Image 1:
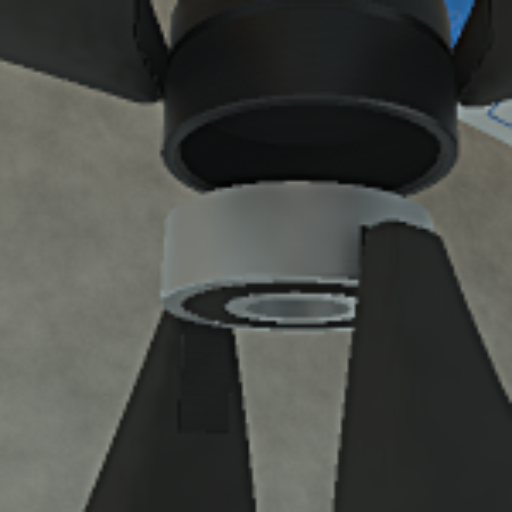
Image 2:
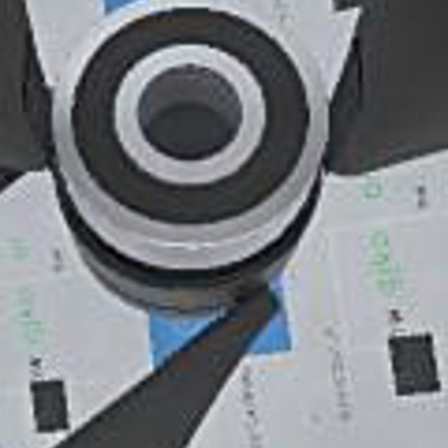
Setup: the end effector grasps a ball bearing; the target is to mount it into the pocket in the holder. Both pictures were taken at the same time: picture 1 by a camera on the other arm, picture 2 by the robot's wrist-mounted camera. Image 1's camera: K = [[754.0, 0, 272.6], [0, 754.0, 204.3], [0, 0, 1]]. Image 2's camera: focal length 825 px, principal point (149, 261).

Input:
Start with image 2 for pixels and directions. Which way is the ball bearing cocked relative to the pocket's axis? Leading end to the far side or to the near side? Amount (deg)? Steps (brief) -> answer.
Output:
Leading end at (188, 146)
10 mm back along its center line: (189, 117)
If it were straight, that would be at (189, 117)
The difference has a component of 0.0 px to the near side
At about 6.66 px/mm, that's 0.0 / 6.66 = 0.0 mm
Its back end leans asin(0.0 / 10) = 0° that way
Answer: 0 degrees
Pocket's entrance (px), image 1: (308, 165)
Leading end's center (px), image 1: (298, 228)
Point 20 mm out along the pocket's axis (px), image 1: (309, 295)
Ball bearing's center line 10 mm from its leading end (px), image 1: (298, 296)
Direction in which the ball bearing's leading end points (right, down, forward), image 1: [0.01, -0.94, 0.33]
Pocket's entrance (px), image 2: (187, 159)
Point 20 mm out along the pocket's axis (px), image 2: (189, 105)
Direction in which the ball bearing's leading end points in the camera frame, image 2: [0.03, 0.26, 0.97]
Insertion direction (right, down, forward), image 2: [0.03, 0.26, 0.97]
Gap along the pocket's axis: 10.5 mm
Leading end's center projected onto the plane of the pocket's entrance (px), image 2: (187, 171)
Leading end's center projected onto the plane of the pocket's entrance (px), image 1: (298, 161)
